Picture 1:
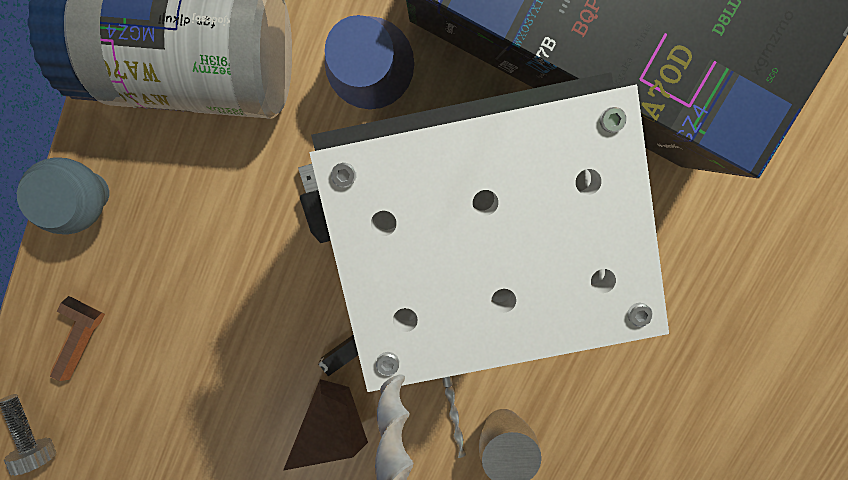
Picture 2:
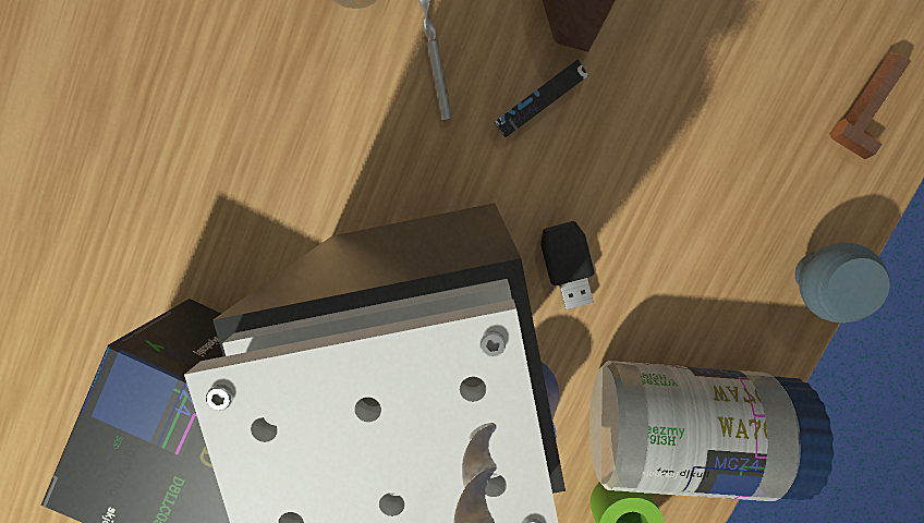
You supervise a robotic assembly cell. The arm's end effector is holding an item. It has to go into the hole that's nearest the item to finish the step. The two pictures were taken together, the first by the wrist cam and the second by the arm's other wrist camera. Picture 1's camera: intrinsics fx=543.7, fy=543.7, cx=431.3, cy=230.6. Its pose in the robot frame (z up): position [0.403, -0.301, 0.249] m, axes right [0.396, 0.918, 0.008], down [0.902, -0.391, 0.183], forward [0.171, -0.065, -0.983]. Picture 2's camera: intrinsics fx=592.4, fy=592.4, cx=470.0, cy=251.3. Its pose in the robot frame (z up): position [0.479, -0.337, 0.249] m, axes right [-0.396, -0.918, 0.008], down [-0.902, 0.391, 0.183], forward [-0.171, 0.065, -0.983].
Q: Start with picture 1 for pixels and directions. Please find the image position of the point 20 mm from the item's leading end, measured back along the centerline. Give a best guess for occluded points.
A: (394, 456)
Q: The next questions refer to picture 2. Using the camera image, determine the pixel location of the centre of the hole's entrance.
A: (472, 389)
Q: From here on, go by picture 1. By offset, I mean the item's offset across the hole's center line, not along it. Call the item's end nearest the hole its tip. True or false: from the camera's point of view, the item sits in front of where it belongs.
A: False
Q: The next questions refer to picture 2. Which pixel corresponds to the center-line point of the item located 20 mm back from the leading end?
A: (475, 514)
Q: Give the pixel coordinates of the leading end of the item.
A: (482, 432)
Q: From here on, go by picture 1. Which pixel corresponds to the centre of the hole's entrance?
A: (405, 320)
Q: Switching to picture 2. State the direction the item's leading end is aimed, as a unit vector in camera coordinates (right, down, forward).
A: [0.07, -0.18, 0.98]
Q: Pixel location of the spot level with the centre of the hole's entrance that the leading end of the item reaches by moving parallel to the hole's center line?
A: (479, 374)
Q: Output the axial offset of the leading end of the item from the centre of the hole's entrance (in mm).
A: 22 mm
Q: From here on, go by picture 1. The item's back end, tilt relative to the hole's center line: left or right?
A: Right
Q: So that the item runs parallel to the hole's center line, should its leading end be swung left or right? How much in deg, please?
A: Right, 4°
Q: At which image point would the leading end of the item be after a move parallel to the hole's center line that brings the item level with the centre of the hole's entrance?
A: (399, 333)
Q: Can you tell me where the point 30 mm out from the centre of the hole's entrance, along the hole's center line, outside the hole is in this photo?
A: (397, 390)
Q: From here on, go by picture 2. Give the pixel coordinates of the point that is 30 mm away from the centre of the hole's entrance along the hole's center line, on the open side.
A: (475, 478)
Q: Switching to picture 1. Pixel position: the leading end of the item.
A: (392, 383)
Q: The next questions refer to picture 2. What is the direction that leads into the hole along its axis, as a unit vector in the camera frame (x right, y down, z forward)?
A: [-0.01, -0.18, 0.98]
